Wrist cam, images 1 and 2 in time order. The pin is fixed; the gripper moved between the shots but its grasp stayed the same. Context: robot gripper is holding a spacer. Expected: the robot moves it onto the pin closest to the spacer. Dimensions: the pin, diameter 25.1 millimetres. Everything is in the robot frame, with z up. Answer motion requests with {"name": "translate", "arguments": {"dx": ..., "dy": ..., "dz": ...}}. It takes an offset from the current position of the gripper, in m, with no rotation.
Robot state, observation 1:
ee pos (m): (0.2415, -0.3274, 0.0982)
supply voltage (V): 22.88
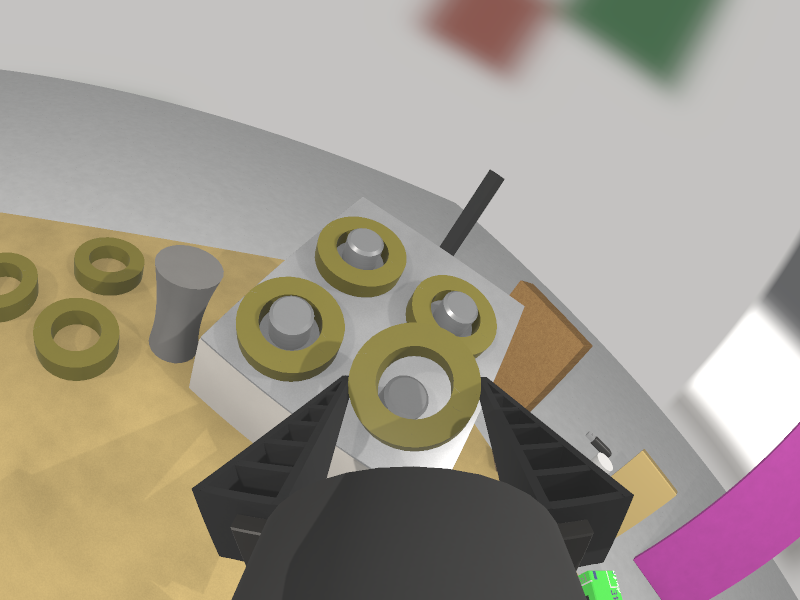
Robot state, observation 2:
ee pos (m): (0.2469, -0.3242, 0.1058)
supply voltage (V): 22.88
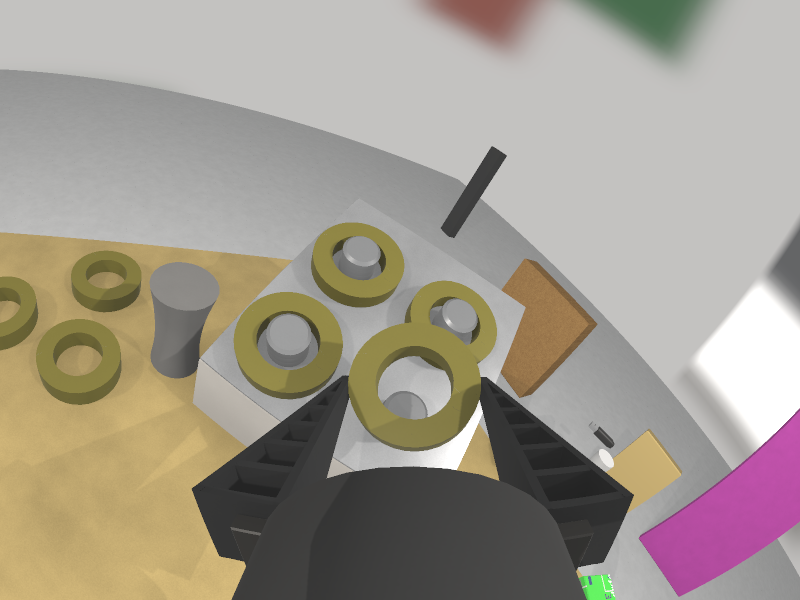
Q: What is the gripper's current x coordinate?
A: 0.2469 m
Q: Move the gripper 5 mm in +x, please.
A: {"name": "translate", "arguments": {"dx": 0.0050, "dy": 0.0000, "dz": 0.0000}}
